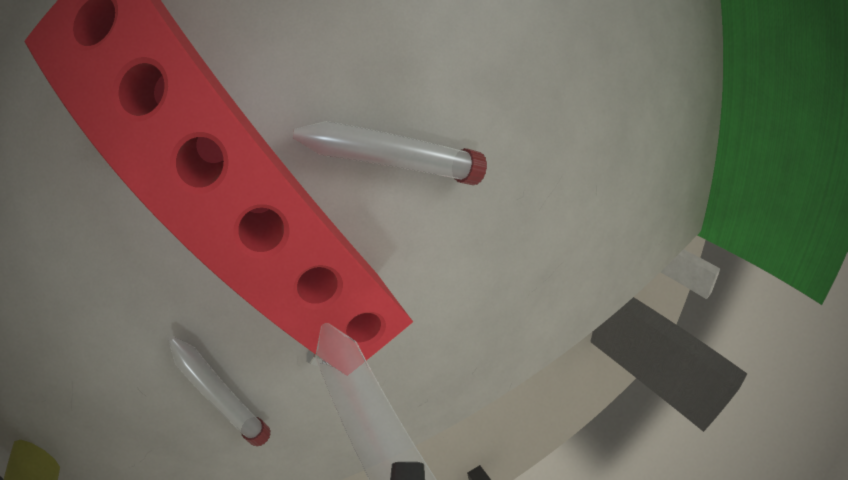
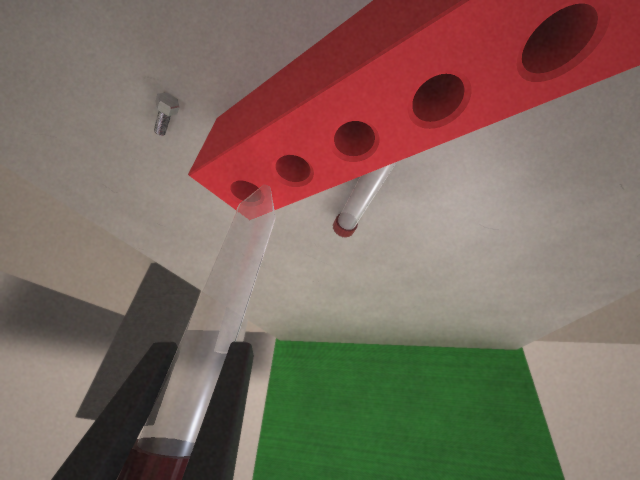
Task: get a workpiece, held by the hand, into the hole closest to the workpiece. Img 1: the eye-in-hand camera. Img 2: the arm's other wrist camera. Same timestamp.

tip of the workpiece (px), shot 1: (325, 326)
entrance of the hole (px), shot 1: (318, 288)
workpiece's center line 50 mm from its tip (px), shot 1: (385, 449)
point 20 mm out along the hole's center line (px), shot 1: (331, 320)
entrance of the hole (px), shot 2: (292, 171)
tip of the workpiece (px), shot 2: (266, 187)
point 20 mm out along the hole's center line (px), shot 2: (285, 207)
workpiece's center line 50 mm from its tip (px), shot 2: (222, 307)
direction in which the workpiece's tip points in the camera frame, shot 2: [0.17, -0.85, 0.50]
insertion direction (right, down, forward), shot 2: [0.08, -0.84, 0.54]
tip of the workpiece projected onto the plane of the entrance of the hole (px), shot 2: (271, 168)
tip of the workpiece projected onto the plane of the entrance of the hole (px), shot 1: (318, 309)

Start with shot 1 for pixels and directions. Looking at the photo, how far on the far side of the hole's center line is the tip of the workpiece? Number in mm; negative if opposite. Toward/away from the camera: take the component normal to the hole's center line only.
9

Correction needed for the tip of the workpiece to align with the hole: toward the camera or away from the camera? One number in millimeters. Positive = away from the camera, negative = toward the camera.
-9

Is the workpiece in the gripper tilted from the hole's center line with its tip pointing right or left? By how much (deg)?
left, 1.0°

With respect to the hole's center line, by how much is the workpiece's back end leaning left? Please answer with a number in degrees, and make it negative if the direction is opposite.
-1.0

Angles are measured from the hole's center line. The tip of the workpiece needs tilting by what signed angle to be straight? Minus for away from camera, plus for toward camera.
-5.4°
